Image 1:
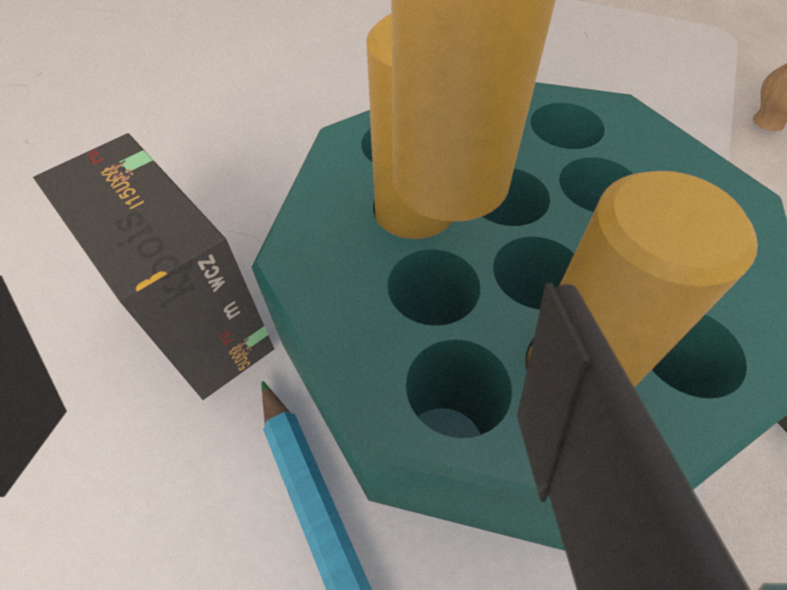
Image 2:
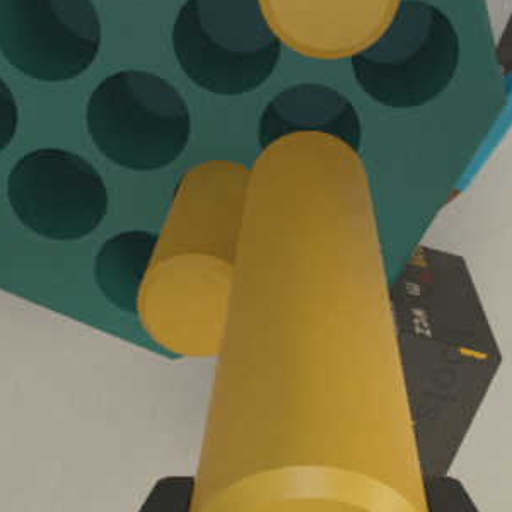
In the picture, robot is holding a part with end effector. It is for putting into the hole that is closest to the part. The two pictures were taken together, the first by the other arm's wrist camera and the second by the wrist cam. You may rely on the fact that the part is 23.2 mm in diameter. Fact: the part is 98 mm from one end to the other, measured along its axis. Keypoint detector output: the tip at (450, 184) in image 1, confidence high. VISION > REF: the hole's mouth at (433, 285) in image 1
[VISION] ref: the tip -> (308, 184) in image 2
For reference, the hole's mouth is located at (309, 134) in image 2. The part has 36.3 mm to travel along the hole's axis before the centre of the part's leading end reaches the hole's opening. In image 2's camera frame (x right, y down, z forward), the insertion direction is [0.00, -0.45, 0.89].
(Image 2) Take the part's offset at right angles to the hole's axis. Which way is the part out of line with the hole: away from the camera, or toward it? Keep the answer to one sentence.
It is out of line toward the camera.
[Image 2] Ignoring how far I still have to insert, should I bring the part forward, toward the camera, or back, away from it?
I should bring it back.
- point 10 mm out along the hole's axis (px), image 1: (436, 262)
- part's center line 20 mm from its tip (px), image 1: (460, 97)
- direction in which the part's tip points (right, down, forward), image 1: [0.01, 0.56, 0.83]
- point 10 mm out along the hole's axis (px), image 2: (309, 147)
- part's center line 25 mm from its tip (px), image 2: (308, 237)
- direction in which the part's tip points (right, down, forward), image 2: [0.00, -0.45, 0.89]
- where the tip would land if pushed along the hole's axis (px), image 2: (308, 129)
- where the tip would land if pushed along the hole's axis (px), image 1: (438, 287)
